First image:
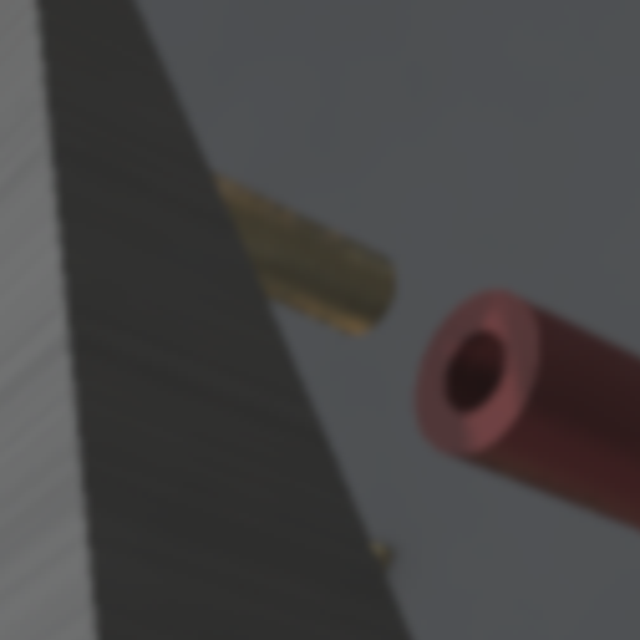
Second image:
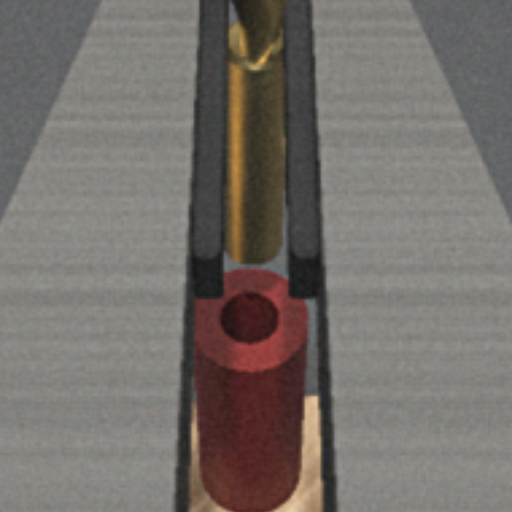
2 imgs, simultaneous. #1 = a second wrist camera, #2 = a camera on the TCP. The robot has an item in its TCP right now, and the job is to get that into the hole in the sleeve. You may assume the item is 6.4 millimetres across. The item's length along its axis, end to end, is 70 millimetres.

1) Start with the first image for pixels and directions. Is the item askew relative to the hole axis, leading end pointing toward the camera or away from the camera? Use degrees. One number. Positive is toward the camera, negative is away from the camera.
0

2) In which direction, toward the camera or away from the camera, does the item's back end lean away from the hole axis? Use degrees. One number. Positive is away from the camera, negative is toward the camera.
0

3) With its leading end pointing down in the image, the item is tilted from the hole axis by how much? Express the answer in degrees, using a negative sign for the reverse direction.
0

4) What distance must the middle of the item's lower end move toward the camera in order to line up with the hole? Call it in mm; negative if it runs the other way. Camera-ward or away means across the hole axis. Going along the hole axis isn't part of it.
1.7

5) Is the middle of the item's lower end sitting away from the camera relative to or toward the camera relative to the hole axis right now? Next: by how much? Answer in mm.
away, 1.7 mm

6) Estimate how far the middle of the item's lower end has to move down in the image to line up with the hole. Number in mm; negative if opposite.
1.9
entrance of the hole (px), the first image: [474, 371]
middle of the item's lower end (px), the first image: [372, 297]
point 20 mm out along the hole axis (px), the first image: [273, 282]
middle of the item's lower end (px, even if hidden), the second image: [252, 243]
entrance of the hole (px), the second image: [249, 317]
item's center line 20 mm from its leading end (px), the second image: [254, 122]
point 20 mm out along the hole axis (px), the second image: [249, 209]
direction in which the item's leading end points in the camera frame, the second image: [-0.01, 0.70, 0.72]
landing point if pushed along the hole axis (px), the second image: [252, 298]
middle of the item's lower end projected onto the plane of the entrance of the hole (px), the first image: [472, 342]
